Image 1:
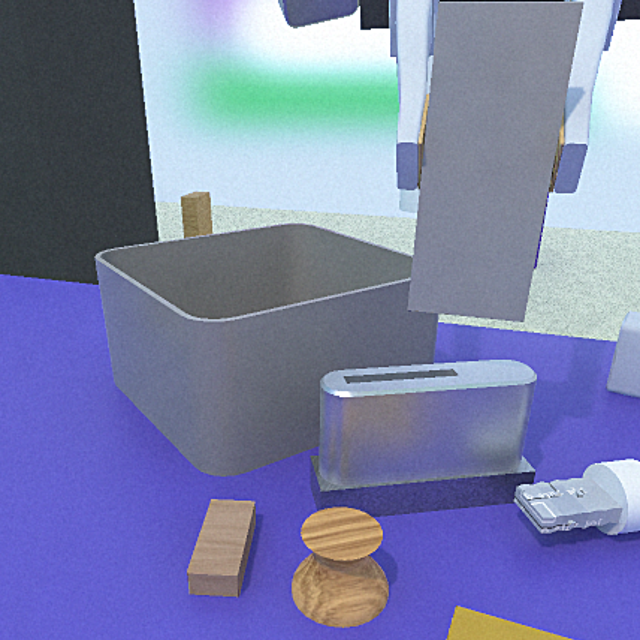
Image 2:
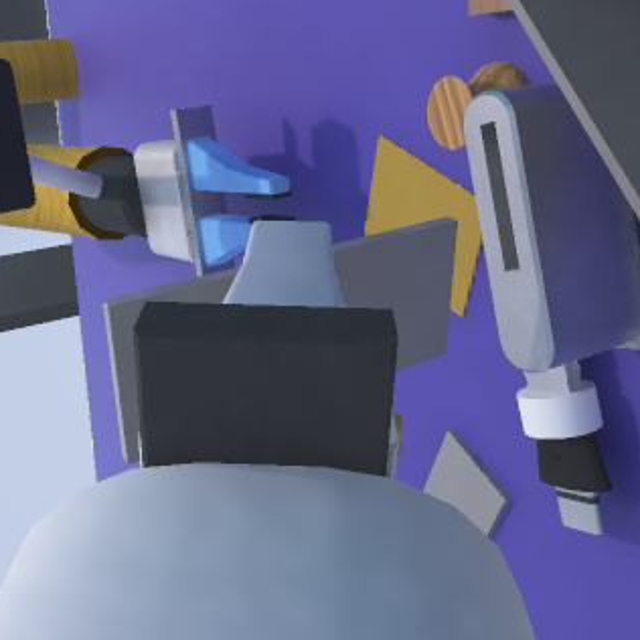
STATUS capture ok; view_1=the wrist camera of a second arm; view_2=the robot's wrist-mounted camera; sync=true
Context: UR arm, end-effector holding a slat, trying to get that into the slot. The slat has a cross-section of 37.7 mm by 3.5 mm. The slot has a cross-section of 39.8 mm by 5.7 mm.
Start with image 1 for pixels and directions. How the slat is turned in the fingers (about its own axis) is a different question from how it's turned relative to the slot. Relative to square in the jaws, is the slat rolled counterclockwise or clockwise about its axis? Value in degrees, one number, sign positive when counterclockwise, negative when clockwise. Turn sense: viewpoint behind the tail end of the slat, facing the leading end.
0.1
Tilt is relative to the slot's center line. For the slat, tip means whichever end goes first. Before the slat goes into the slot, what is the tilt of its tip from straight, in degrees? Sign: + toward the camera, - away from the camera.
+1.5°
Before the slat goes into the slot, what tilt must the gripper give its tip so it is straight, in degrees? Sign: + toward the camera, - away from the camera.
-1.5°
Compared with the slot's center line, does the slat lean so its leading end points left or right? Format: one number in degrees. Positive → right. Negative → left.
-1.1
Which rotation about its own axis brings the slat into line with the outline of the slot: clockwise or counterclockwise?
Counterclockwise
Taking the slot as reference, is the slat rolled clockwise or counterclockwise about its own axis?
Clockwise
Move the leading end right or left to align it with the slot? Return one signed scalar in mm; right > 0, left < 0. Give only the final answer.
-19.0
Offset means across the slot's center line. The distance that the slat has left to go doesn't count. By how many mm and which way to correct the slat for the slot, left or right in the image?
19.0 mm left
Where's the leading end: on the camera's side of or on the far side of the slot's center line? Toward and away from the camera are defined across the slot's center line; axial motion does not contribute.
Far side
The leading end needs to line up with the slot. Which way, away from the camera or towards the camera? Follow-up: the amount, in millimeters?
Towards, 6.5 mm
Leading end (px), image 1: (464, 314)
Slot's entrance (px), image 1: (401, 376)
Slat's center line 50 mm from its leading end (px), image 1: (487, 153)
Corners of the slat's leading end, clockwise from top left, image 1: (408, 307), (523, 319), (523, 322), (407, 310)
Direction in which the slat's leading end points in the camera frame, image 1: [-0.02, 0.89, 0.45]
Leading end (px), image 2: (447, 287)
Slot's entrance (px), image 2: (499, 197)
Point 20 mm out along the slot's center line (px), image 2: (440, 209)
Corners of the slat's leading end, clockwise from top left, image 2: (448, 216), (458, 220), (446, 353), (438, 348)
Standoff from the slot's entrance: 21.4 mm
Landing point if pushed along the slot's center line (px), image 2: (510, 271)
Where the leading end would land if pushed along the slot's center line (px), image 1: (457, 373)
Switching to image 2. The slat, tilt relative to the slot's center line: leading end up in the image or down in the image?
Up
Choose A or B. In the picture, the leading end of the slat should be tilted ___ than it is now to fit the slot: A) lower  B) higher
A
